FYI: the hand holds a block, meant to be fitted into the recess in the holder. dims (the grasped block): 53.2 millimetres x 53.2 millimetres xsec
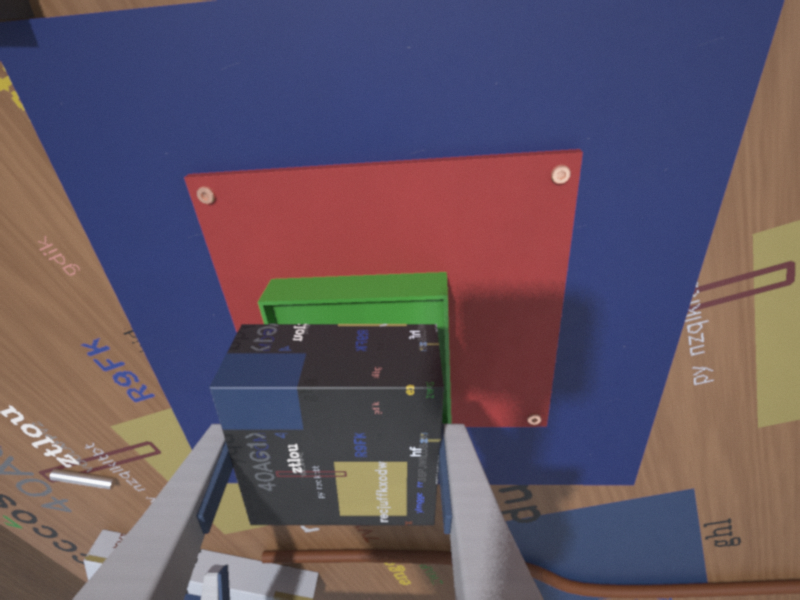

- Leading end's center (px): (345, 395)
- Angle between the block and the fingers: 0.0°

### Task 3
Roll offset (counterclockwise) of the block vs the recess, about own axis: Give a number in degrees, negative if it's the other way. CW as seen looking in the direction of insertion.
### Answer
-4.6

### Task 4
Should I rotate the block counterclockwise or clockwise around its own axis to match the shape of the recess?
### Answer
Counterclockwise
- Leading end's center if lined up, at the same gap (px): (355, 406)
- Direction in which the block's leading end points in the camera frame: [0.00, -0.53, 0.85]

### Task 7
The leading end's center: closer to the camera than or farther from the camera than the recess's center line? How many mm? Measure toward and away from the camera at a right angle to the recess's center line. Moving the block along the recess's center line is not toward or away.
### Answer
4 mm closer

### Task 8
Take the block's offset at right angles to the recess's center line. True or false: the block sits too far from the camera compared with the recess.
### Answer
False

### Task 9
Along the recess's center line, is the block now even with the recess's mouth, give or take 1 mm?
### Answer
No

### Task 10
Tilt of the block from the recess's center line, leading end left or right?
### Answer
Left

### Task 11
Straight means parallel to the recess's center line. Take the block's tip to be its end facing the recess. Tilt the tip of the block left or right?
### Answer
Right
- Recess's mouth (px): (362, 371)
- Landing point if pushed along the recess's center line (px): (353, 360)

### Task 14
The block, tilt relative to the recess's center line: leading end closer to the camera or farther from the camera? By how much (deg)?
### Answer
1.8° farther

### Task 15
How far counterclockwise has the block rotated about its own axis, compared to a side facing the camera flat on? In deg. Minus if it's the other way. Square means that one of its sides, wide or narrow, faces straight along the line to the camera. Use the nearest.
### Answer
9.6
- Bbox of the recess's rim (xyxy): [262, 299, 448, 429]
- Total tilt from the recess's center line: 3.8°
